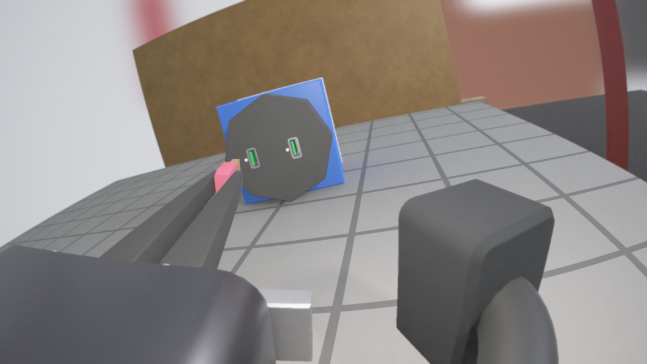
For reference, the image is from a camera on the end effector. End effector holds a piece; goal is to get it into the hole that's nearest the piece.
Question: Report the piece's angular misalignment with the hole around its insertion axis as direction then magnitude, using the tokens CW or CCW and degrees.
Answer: CW 13.6
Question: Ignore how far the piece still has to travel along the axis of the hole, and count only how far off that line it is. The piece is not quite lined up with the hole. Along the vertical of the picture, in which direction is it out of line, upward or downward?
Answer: Upward
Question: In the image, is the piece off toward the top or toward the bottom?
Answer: Top
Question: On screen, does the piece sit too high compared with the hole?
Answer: Yes
